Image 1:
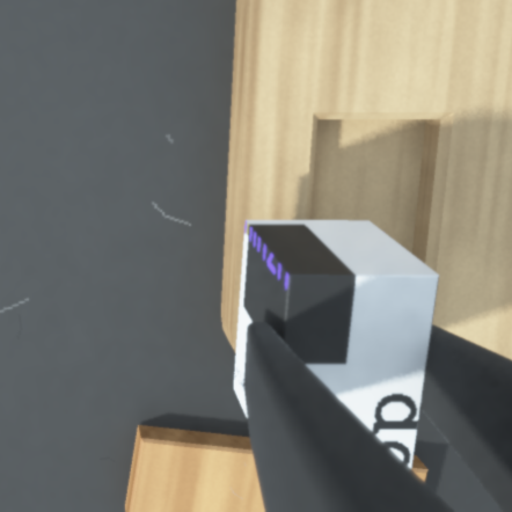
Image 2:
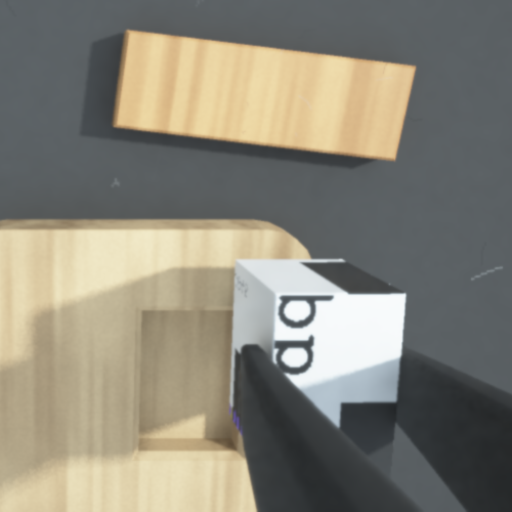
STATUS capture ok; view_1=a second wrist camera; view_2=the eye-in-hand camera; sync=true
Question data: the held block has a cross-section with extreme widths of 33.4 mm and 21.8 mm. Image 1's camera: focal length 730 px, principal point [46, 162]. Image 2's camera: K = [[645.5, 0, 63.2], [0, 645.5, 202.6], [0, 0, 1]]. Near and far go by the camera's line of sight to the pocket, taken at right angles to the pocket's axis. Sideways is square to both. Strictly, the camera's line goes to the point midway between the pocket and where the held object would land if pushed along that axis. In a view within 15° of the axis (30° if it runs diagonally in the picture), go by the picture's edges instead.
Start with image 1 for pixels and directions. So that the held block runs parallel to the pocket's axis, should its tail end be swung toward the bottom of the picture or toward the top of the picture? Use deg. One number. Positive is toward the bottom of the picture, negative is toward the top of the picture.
-3.1
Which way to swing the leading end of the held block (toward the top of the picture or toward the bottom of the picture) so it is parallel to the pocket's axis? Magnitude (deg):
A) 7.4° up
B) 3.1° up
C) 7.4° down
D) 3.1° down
D
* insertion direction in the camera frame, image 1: [0.00, -0.20, 0.98]
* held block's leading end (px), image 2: [284, 337]
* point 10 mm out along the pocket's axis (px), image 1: [399, 225]
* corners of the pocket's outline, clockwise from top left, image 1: [320, 120], [444, 120], [425, 296], [307, 296]
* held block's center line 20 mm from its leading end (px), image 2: [323, 377]
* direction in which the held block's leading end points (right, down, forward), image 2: [-0.01, -0.14, 0.99]
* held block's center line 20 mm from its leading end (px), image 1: [340, 362]
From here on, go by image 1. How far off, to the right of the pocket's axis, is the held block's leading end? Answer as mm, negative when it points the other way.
-16.7
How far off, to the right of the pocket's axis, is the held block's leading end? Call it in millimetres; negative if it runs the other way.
-16.7
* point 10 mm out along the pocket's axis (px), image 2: [201, 407]
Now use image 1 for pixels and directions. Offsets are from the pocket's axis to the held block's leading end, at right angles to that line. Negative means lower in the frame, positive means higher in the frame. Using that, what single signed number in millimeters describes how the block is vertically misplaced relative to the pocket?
-15.6 mm
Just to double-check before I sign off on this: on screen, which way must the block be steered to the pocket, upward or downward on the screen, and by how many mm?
Upward, 15.6 mm
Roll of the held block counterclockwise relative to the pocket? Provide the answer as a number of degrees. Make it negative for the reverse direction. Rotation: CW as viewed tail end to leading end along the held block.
0.0
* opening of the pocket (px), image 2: [192, 385]
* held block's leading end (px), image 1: [298, 306]
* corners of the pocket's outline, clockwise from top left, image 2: [142, 312], [247, 312], [239, 454], [139, 454]
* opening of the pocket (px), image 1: [374, 210]
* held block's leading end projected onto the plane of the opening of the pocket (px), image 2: [269, 320]
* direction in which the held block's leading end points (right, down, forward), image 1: [0.01, -0.25, 0.97]
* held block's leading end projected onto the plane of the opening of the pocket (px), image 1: [282, 287]
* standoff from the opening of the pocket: 9.5 mm
